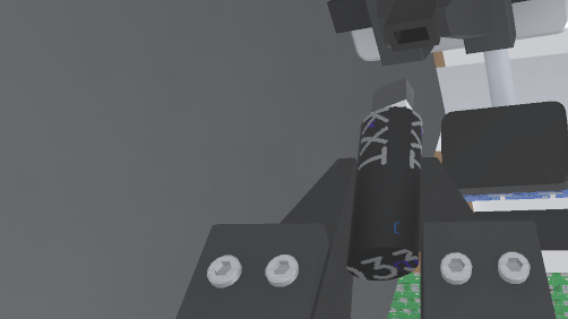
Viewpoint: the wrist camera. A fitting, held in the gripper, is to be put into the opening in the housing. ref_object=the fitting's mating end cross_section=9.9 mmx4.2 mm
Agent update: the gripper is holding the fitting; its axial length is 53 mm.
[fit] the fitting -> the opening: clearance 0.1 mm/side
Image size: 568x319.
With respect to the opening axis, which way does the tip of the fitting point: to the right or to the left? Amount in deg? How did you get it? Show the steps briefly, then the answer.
Tip at [393, 86]
50 mm back along its center line: [383, 251]
If it were straight, that would be at [341, 255]
The difference has a component of 38.2 px to the right
At about 5.27 px/mm, that's 38.2 / 5.27 = 7.2 mm
Its rear end leans asin(7.2 / 50) = 8° that way, so its tip points to the left
Final answer: 8 deg left
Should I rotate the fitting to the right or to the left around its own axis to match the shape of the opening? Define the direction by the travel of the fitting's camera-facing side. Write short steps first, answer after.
Across its tip, its midline runs from [381, 91] to [406, 81]
Matched to the opening, that would run from [380, 89] to [407, 83]
So it's rolled about 10° to the left
Final answer: Right
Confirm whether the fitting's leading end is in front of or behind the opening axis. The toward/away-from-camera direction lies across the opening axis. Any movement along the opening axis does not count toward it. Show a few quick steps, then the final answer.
Tip at [393, 86], opening at [411, 35]
Gap along the axis ≈ 19.2 mm
Pushed straight in, it lands at [406, 44]
Its miss has a component of 9.5 px away from the viewer
Scale that way ≈ 2.74 px/mm
Offset = 9.5 / 2.74 = 3.5 mm
Final answer: Behind
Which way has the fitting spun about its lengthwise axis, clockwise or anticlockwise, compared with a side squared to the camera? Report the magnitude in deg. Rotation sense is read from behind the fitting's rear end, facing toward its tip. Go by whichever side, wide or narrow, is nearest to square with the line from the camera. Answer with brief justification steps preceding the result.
Across its tip, its midline runs from [381, 91] to [406, 81]
Square to the camera, that would run from [380, 85] to [407, 87]
So it's rolled about 31° anticlockwise
Final answer: 31 deg anticlockwise
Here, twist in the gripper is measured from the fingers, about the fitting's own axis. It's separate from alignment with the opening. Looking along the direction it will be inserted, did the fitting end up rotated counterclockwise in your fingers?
Yes
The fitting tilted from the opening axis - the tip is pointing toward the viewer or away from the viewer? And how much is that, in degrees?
5 deg away
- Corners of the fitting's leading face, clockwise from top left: [378, 86], [403, 77], [409, 85], [384, 95]
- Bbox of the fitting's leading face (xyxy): [378, 77, 409, 95]
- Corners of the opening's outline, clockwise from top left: [392, 31], [425, 26], [430, 39], [397, 44]
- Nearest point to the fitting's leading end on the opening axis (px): [398, 77]
